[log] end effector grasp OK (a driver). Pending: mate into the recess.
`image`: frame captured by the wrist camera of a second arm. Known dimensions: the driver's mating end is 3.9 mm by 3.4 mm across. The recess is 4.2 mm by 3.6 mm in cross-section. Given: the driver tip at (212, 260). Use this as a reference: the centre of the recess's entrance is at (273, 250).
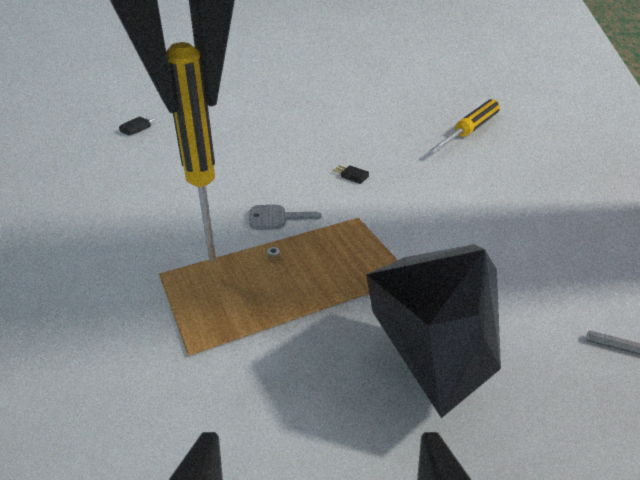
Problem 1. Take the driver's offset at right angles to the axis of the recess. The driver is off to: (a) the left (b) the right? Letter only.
a

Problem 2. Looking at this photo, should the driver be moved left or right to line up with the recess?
It should be moved right.

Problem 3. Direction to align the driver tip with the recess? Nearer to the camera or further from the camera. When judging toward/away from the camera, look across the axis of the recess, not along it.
further

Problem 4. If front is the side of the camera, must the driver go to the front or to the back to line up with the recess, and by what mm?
To the back, 11.2 mm.

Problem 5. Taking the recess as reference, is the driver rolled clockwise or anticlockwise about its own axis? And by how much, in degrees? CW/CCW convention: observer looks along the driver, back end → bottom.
Can't tell exactly from this view: probably between 43.0° clockwise and 10.0° anticlockwise. I'd look again from closer, or from another side.

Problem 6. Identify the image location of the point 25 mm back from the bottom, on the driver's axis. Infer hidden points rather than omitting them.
(207, 222)

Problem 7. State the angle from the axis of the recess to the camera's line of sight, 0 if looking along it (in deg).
50.4

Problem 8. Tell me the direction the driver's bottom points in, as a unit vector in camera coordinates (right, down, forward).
[-0.02, 0.78, 0.62]

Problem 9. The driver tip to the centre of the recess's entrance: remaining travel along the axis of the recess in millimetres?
6.6 mm

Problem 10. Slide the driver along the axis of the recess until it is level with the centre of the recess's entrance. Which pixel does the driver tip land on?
(214, 270)

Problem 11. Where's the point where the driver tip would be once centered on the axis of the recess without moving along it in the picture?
(272, 241)

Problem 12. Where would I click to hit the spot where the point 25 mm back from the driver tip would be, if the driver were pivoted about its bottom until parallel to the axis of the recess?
(207, 222)
